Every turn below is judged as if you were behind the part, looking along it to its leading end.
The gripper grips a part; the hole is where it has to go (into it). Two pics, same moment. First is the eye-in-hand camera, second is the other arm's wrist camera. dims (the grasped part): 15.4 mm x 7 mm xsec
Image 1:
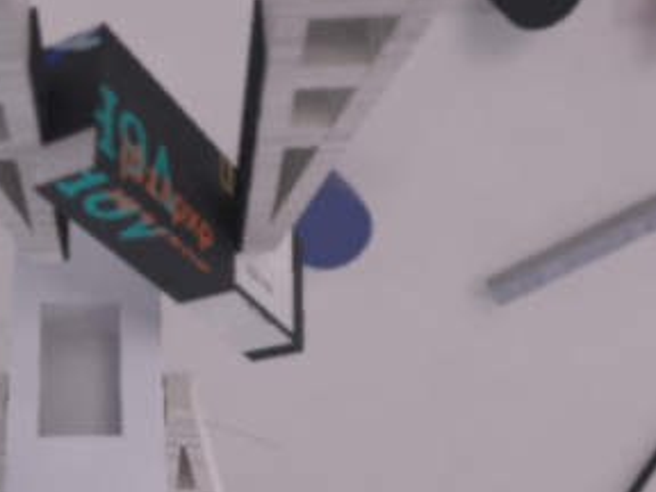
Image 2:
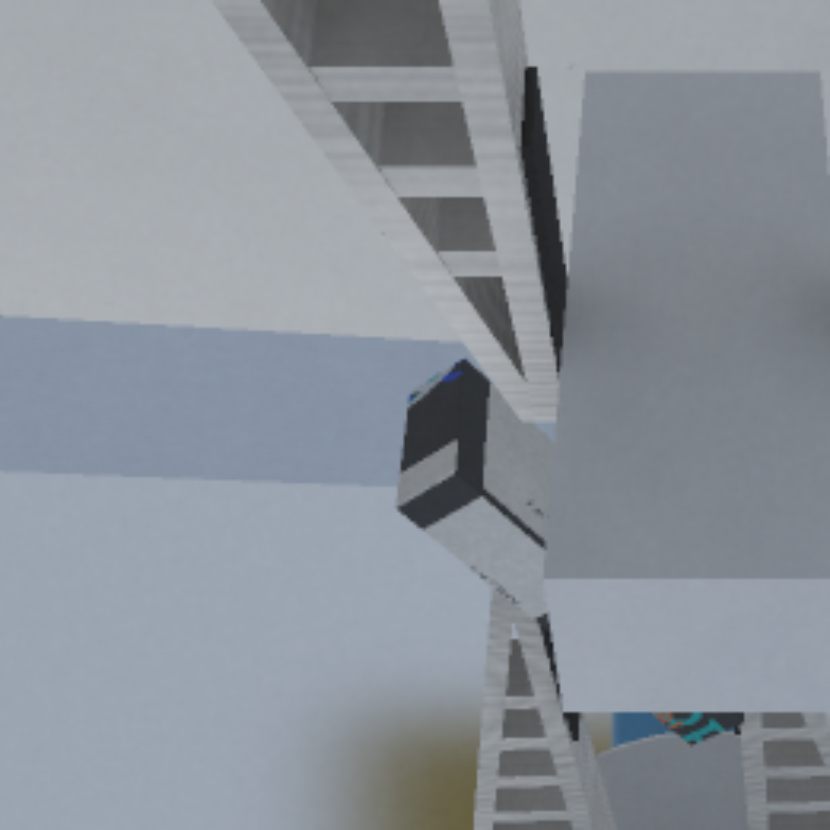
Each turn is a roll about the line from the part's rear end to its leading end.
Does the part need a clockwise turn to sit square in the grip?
no
